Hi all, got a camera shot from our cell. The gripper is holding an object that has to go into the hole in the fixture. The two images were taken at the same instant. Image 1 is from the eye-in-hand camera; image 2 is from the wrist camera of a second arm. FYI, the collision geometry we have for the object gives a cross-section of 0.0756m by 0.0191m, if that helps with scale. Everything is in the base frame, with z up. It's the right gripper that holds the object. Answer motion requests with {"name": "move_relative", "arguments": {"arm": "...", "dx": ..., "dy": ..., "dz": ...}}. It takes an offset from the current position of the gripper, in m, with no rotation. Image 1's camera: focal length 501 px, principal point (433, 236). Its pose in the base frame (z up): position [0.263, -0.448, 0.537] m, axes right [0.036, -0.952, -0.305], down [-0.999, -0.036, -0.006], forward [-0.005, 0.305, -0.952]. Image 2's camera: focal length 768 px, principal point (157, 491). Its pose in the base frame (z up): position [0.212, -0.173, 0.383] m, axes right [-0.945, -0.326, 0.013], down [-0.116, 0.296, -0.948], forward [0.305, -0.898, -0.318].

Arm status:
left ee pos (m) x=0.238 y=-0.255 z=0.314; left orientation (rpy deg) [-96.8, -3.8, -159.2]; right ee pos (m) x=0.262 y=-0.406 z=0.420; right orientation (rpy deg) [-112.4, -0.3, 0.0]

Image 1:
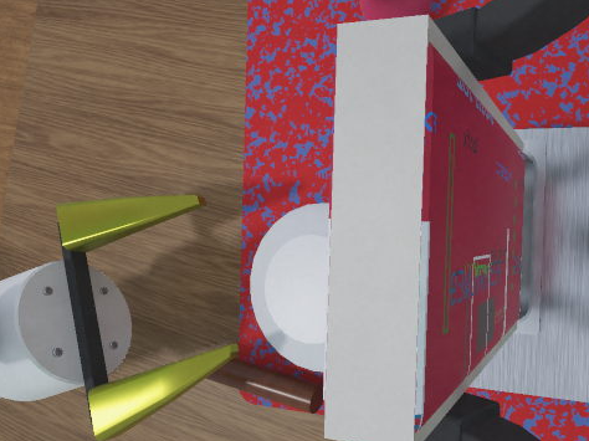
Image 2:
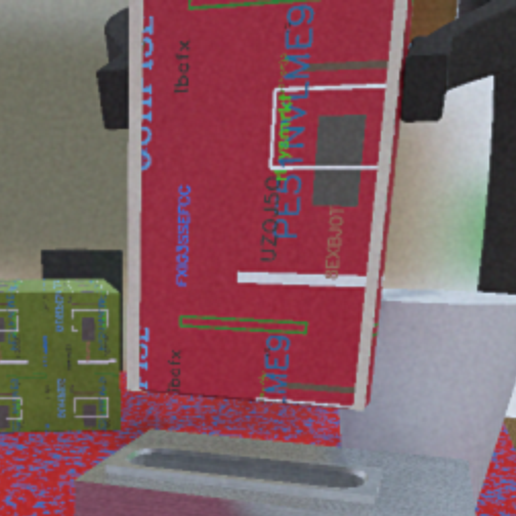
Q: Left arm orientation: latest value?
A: [-96.8, -3.8, -159.2]
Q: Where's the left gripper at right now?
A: x=0.238 y=-0.255 z=0.314
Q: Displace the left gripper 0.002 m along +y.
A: {"name": "move_relative", "arguments": {"arm": "left", "dx": 0.000, "dy": 0.002, "dz": 0.000}}
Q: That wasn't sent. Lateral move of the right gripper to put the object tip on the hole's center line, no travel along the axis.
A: {"name": "move_relative", "arguments": {"arm": "right", "dx": 0.000, "dy": 0.000, "dz": 0.000}}
